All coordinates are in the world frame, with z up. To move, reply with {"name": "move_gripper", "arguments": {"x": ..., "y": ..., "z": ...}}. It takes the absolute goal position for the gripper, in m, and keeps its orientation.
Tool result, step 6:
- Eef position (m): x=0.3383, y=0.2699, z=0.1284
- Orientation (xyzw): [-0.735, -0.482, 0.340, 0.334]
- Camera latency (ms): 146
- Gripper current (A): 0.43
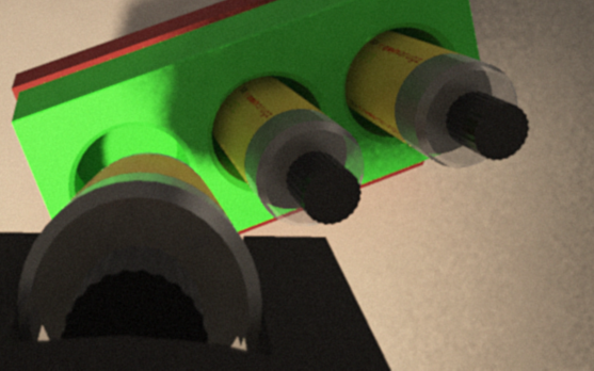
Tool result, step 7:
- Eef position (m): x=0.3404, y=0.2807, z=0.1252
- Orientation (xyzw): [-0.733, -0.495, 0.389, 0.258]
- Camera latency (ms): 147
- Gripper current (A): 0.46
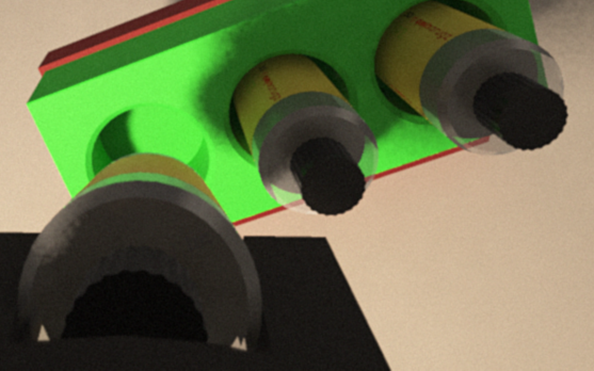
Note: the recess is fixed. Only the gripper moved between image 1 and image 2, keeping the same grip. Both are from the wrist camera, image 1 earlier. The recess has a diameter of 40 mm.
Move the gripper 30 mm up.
{"name": "move_gripper", "arguments": {"x": 0.3404, "y": 0.2807, "z": 0.1552}}
